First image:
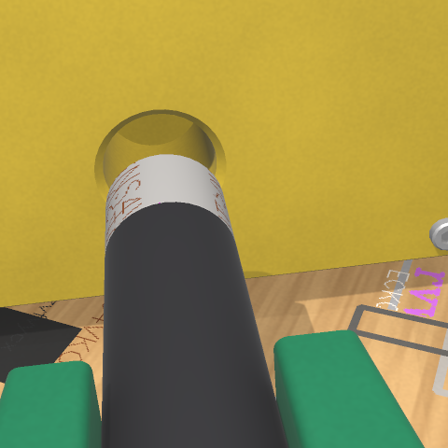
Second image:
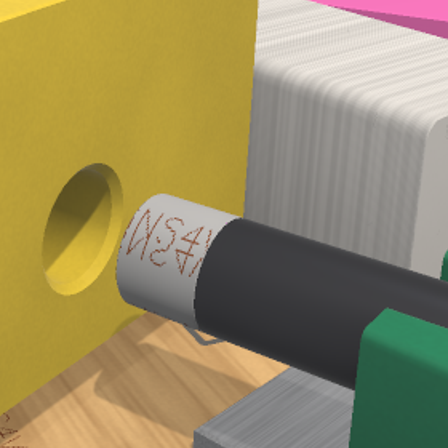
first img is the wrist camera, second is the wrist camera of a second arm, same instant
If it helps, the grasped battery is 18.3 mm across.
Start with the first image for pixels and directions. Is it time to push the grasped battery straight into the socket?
Yes. It's lined up and straight, so slide it straight in.

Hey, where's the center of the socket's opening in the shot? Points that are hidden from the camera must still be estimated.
[160, 169]

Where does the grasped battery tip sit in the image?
[165, 205]

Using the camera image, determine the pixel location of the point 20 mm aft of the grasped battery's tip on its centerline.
[174, 285]

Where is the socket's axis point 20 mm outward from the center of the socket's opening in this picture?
[168, 235]

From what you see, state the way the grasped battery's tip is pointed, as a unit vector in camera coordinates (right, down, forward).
[-0.04, -0.41, 0.91]

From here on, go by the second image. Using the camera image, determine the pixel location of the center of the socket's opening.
[84, 229]

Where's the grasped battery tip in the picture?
[147, 248]

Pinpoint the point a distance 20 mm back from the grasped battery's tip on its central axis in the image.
[260, 288]

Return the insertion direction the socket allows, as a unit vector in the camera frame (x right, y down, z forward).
[-0.78, -0.22, 0.59]

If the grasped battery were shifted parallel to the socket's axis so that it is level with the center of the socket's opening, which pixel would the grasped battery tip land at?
[84, 227]

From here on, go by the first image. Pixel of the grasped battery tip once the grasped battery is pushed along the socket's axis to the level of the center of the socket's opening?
[160, 167]

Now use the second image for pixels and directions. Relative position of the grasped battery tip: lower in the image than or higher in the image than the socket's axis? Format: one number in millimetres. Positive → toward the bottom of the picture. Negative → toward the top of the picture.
-0.4

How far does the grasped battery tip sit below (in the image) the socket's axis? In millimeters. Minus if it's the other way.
-0.4
